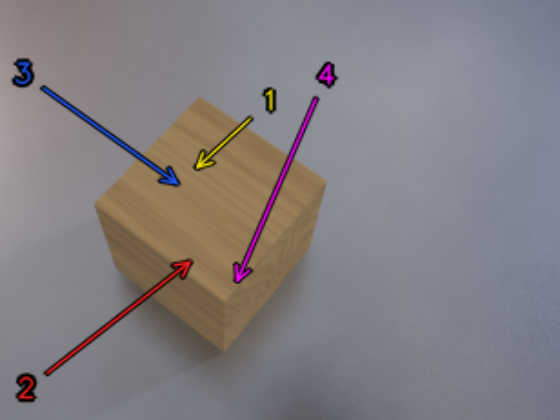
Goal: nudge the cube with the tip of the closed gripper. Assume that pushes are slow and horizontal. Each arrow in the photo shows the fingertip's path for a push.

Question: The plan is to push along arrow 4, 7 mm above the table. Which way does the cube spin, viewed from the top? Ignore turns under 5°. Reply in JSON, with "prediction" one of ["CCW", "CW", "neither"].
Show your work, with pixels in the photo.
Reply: The push goes from [316, 98] to [237, 280].
In the photo, it goes mostly down.
The center of mass is at [212, 228]. Projected to the push's height, it's at [212, 248].
The push's line passes right of the center of mass.
Pushing down, right of the center of mass, turns it clockwise.
Answer: {"prediction": "CW"}
